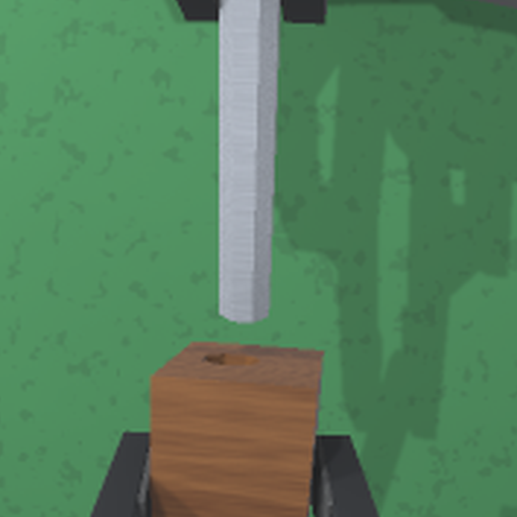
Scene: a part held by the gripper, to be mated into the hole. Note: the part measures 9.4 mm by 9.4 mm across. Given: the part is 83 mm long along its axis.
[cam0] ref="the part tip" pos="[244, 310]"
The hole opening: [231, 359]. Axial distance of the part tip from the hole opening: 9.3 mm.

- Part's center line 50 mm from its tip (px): [249, 55]
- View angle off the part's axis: 61°
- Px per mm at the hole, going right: 5.2
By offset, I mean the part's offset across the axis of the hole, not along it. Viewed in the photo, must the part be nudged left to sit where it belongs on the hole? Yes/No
Yes
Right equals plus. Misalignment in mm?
2 mm
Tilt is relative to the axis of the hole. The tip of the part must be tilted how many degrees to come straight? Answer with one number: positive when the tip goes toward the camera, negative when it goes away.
+21°
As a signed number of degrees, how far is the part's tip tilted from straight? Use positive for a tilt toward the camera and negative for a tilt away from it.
-21°
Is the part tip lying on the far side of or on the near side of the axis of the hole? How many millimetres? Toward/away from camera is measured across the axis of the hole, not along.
Can't tell exactly from this view: somewhere between 2 mm to the near side and 11 mm to the far side. I'd look again from closer, or from another side.
